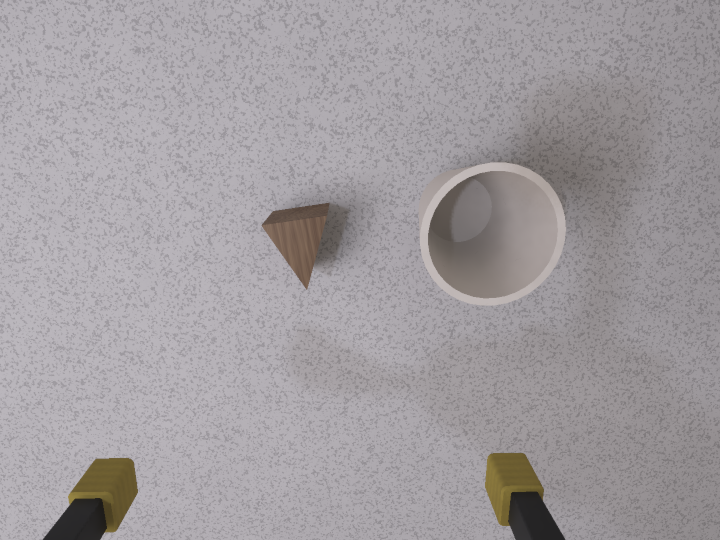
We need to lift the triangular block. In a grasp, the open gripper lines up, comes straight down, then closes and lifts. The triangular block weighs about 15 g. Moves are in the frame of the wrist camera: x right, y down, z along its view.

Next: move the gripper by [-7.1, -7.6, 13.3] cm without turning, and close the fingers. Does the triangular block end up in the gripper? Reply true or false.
false

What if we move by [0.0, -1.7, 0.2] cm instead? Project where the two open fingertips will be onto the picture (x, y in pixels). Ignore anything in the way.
[139, 415] and [484, 411]

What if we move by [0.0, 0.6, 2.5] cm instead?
[171, 463] and [468, 459]
